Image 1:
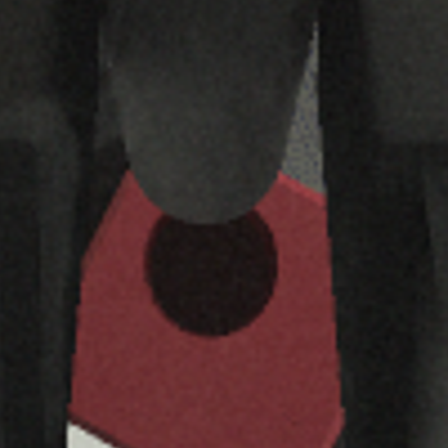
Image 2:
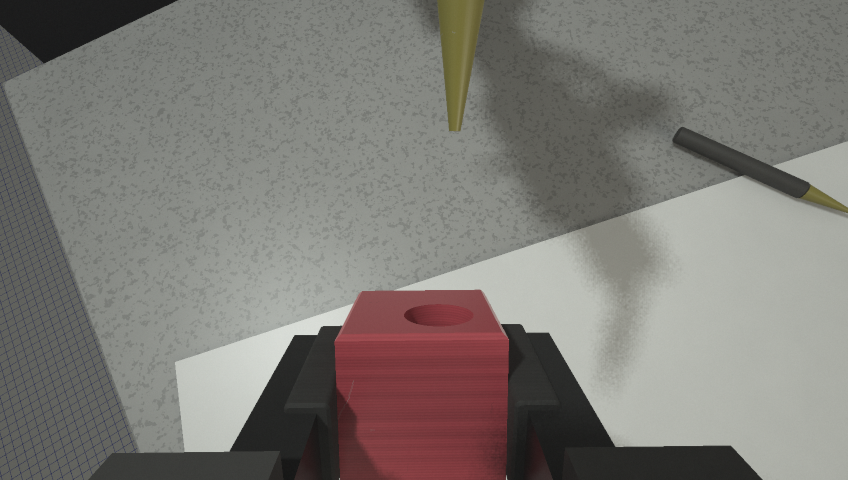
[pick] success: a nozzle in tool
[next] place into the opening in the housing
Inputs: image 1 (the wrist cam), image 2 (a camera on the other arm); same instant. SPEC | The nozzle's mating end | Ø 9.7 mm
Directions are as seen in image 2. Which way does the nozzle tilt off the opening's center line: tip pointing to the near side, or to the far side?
Far side
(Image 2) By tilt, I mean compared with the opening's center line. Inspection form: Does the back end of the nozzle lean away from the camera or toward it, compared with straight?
The back end leans 4.0° toward the camera.
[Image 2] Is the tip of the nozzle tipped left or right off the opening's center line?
Left
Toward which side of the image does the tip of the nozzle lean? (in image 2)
Left
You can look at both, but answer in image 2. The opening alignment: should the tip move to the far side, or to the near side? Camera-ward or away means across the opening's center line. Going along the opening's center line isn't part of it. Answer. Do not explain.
Far side
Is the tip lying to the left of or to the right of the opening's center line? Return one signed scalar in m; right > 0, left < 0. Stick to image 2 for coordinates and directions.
0.0028
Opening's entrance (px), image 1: (210, 263)
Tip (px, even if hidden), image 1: (205, 197)
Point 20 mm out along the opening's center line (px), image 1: (211, 259)
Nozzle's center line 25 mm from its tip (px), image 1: (205, 149)
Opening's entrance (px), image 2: (438, 314)
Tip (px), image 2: (454, 131)
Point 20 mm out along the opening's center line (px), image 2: (438, 207)
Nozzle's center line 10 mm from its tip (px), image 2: (457, 67)
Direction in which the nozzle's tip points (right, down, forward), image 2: [-0.03, 0.97, 0.22]
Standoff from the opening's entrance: 0.0330 m
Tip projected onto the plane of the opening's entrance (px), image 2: (454, 320)
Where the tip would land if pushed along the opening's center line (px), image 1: (203, 213)
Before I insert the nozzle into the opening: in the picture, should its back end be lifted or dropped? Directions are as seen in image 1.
Dropped
